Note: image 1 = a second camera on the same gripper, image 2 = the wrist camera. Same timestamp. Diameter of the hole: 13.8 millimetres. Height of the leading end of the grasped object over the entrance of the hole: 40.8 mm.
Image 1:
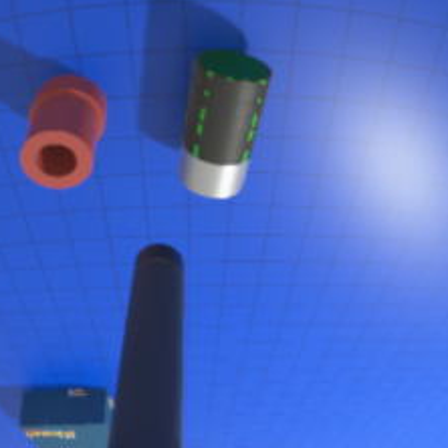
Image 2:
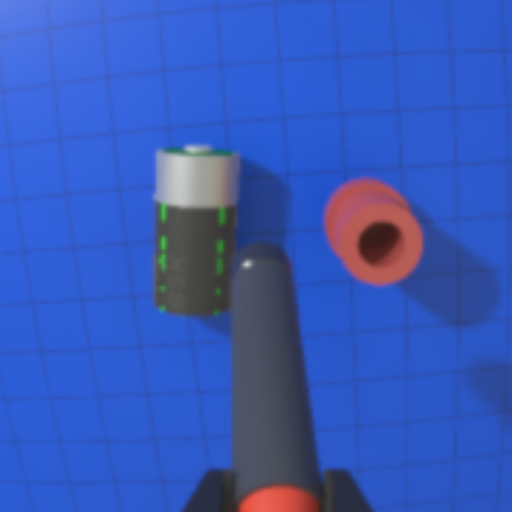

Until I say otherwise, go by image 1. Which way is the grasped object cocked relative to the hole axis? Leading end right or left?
right
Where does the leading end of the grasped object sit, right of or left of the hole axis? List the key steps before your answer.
Leading end at (159, 262), hole at (56, 160)
Gap along the axis ≈ 40.8 mm
Pushed straight in, it lands at (159, 172)
Its miss has a component of 103.9 px right
Scale that way ≈ 3.08 px/mm
Offset = 103.9 / 3.08 = 33.7 mm
=> right
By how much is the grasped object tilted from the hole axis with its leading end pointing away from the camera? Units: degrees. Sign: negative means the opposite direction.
15
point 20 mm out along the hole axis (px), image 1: (46, 200)
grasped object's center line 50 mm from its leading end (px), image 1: (148, 401)
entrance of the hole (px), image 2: (381, 244)
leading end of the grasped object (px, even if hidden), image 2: (261, 265)
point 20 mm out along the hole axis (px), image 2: (393, 262)
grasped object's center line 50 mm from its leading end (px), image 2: (272, 419)
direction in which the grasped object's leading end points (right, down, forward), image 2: [-0.05, -0.49, 0.87]
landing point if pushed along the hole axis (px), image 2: (264, 228)
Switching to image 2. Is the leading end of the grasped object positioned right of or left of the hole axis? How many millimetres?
left, 33.4 mm
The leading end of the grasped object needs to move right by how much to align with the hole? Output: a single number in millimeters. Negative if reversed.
33.4
